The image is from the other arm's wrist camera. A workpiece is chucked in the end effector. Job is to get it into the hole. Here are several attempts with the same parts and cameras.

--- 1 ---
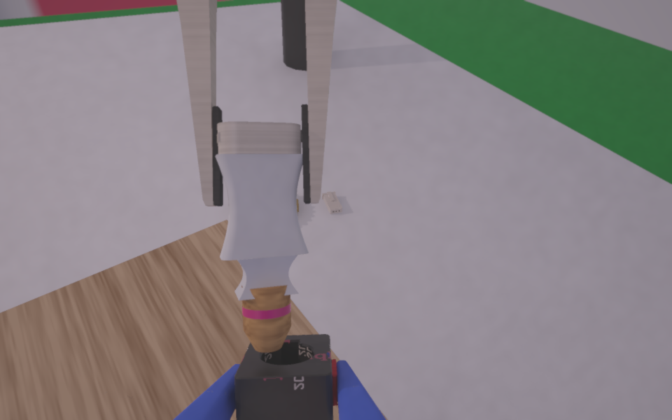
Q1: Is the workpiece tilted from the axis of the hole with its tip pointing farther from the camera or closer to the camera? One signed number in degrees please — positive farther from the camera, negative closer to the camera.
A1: 0
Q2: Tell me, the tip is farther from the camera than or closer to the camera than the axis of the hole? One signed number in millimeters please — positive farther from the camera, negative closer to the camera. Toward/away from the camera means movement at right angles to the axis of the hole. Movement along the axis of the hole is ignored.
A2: -4.5
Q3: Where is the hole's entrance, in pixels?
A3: [287, 352]
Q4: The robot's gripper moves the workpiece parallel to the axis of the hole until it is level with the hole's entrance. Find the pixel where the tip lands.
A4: [268, 359]
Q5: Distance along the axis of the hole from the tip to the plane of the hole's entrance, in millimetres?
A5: 4.4 mm

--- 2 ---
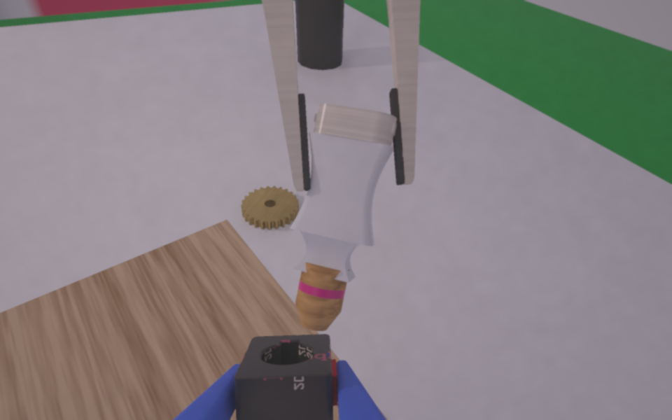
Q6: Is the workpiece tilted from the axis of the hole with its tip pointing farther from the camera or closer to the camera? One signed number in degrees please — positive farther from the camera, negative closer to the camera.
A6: 0
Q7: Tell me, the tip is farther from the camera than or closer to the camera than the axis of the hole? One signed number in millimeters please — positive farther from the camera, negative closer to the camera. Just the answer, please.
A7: -3.7
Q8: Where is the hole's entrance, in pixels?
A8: [287, 352]
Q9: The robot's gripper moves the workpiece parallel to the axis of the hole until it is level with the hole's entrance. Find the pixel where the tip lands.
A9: [315, 355]
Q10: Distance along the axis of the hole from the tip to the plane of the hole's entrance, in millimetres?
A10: 10.3 mm

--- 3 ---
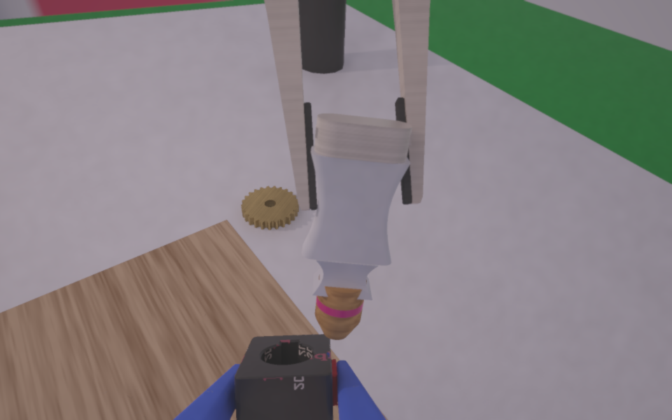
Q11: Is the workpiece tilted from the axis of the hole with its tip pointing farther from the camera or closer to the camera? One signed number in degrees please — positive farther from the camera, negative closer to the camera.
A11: 20
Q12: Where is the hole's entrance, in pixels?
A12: [287, 352]
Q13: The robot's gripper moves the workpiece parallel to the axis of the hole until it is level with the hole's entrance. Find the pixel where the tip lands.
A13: [336, 350]
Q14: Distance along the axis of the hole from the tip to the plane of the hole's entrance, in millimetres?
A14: 7.0 mm
